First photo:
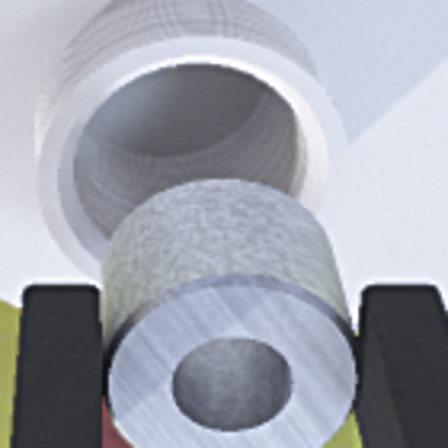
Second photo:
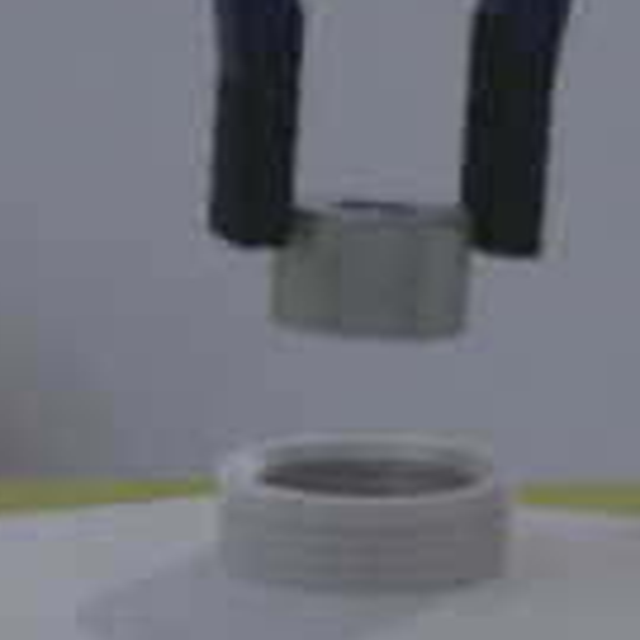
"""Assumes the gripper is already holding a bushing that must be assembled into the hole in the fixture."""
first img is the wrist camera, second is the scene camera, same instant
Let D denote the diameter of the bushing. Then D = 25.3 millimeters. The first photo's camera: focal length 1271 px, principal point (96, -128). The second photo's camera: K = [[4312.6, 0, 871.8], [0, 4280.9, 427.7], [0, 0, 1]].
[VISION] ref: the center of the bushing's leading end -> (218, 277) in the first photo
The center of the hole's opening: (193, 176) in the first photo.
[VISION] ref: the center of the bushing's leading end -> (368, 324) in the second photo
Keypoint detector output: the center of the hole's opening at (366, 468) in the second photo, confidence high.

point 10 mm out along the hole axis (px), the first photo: (205, 226)
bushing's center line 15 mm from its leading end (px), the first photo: (231, 381)
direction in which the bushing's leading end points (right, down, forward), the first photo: [0.00, -0.37, 0.93]
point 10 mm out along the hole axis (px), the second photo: (367, 393)
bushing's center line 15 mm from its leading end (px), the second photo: (375, 210)
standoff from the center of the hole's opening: 0.0192 m
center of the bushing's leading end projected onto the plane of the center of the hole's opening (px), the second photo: (365, 468)
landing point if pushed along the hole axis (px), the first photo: (194, 176)
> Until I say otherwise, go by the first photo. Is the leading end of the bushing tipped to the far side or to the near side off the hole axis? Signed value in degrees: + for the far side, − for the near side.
-1
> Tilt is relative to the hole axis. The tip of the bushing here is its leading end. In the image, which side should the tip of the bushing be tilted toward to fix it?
Left
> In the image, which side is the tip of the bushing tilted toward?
Right
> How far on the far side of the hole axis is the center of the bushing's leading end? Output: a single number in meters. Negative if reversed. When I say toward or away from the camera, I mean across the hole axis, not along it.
0.0000
